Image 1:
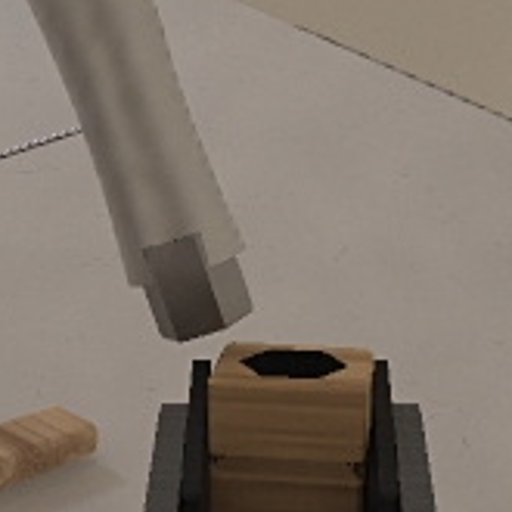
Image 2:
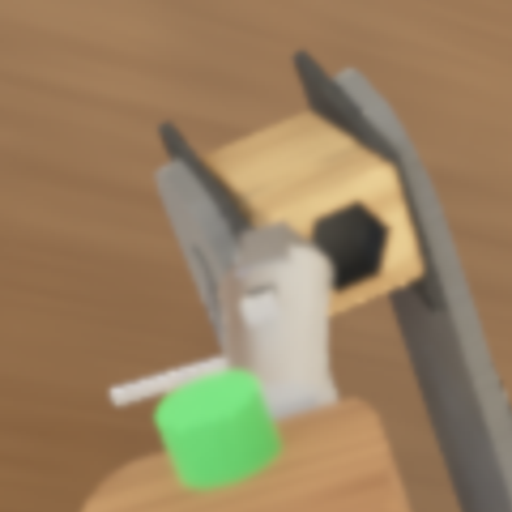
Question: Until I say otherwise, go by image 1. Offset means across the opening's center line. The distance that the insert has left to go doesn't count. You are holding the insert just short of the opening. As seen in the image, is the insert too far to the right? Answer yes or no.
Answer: No
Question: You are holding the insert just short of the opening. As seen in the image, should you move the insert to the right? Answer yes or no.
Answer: Yes
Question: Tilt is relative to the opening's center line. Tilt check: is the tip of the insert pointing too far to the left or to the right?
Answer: right
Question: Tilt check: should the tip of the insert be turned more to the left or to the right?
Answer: left
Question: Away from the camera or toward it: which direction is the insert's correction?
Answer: Toward the camera.
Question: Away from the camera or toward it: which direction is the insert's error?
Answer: Away from the camera.
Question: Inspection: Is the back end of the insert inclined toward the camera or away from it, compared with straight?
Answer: The back end is inclined 2° away from the camera.
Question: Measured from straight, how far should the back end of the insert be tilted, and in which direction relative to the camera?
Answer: 2°, toward the camera
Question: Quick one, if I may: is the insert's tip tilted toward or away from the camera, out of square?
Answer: Toward
